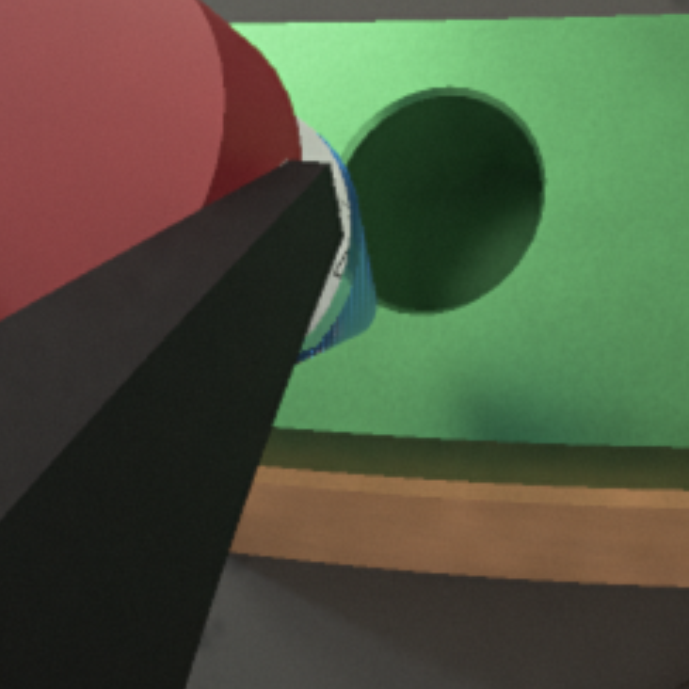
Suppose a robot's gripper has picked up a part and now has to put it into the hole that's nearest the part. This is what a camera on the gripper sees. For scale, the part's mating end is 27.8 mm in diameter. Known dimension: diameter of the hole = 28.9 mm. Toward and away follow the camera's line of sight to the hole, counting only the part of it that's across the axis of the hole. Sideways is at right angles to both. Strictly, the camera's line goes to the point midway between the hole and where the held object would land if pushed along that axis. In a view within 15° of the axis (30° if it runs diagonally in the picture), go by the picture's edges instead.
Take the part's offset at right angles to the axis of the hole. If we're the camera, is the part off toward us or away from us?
toward us
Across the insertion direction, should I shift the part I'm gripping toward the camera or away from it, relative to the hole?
I should shift it away from the camera.
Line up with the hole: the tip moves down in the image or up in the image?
Up
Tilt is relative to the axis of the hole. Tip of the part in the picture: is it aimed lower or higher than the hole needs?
higher
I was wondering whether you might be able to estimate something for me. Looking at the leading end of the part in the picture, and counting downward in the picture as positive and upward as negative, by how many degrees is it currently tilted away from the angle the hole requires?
-4°
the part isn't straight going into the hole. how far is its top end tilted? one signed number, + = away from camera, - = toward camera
-2°
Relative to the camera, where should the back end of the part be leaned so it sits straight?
Away from the camera
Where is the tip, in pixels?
[349, 307]
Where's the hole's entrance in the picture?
[432, 197]
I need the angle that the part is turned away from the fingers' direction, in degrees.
41
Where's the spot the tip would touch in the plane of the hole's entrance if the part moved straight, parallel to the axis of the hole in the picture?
[408, 349]
